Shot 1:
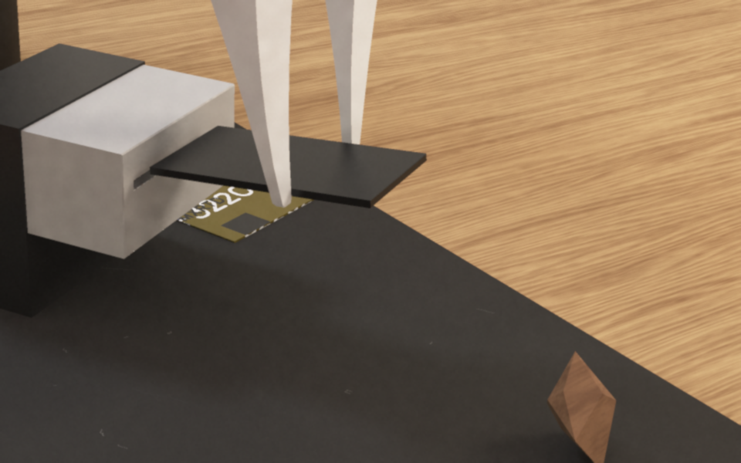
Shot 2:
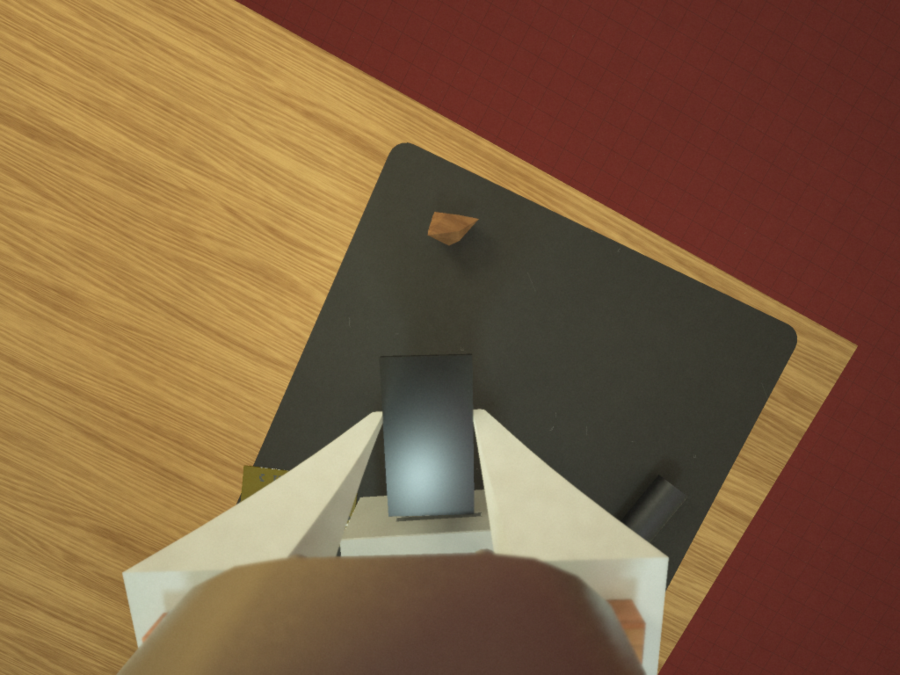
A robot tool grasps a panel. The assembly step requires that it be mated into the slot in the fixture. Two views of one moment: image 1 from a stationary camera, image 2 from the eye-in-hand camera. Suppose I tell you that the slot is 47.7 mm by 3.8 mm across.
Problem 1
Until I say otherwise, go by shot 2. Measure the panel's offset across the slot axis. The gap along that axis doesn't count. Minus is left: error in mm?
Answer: -4.1 mm

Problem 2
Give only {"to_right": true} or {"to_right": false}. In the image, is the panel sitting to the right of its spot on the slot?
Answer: {"to_right": false}

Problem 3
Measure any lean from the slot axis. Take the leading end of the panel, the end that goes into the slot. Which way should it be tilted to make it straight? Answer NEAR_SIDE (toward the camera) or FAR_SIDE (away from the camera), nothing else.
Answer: NEAR_SIDE

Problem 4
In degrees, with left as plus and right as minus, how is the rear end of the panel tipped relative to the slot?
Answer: -2°

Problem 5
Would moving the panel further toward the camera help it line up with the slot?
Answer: No
